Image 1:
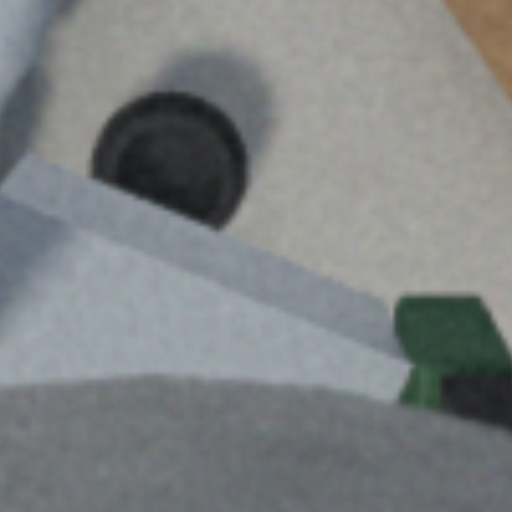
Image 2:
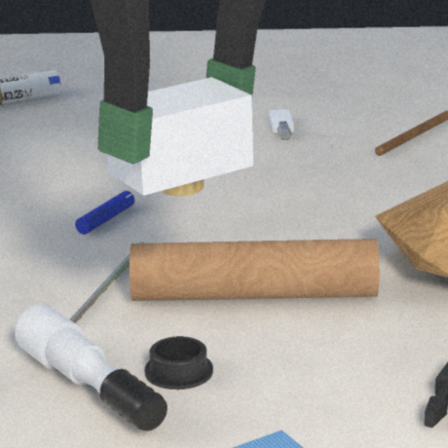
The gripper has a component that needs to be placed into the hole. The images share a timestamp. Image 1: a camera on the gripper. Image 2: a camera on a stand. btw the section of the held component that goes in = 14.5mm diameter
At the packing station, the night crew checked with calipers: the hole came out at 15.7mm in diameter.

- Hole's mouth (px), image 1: [168, 179]
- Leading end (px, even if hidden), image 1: [164, 312]
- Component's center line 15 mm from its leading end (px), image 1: [159, 351]
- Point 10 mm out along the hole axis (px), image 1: [168, 191]
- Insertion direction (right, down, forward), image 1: [0.02, -0.16, 0.99]
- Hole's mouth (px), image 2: [178, 349]
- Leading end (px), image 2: [181, 187]
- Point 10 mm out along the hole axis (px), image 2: [176, 323]
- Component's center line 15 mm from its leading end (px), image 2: [179, 143]
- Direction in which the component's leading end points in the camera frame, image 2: [0.05, 0.89, 0.44]
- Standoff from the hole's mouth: 59.7 mm
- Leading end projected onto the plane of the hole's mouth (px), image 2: [187, 352]
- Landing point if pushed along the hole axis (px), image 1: [169, 207]
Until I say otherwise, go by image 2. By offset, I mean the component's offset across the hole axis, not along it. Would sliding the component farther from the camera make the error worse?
No
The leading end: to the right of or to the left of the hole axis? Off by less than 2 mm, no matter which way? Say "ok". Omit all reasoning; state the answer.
Right
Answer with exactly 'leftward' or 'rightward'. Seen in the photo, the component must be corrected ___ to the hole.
leftward
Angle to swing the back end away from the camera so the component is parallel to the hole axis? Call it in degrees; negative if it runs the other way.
1
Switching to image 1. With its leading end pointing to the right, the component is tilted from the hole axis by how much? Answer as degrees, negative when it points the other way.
1
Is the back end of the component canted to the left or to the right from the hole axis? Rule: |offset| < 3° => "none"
none
